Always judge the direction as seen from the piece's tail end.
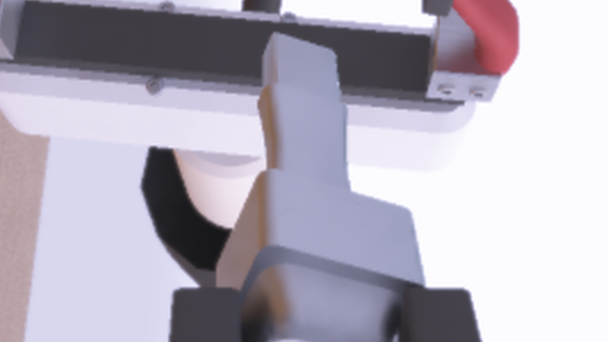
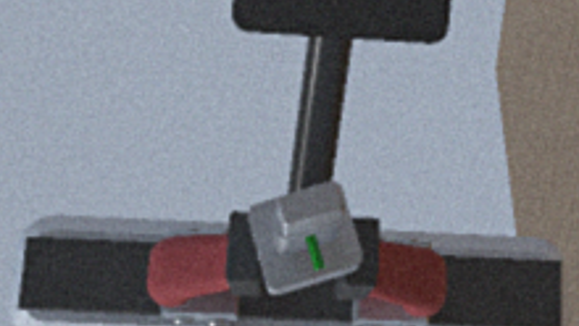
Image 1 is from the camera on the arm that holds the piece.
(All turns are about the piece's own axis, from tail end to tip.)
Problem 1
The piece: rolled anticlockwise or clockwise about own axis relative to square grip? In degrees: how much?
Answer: Clockwise, 19°
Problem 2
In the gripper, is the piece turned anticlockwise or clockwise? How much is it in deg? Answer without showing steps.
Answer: Clockwise, 19°
